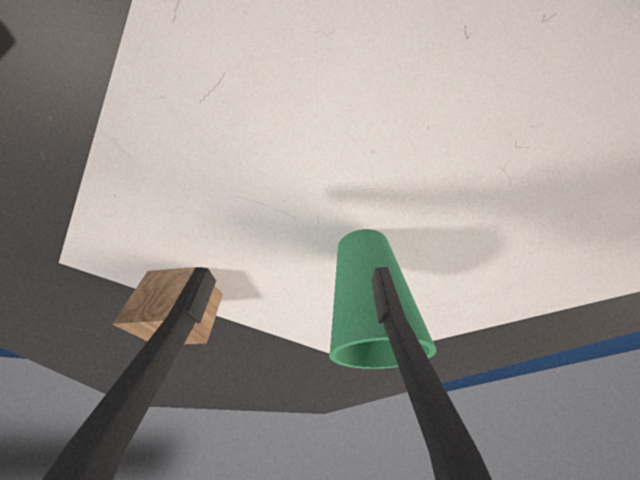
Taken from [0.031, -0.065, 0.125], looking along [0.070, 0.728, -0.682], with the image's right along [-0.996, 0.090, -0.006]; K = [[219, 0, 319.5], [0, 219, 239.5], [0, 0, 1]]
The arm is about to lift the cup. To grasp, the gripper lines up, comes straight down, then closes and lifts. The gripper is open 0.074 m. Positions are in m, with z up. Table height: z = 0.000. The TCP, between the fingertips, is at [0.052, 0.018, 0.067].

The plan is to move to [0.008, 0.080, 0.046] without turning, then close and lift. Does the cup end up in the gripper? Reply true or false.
true

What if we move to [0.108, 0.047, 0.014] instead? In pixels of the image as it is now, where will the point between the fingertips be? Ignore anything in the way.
[230, 239]

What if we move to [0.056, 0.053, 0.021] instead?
[301, 248]

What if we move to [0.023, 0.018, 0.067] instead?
[356, 270]

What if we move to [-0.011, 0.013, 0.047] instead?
[421, 226]

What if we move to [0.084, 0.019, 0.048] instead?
[235, 247]

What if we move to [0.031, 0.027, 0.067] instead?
[338, 281]

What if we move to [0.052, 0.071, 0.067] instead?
[307, 320]

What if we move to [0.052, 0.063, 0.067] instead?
[305, 315]
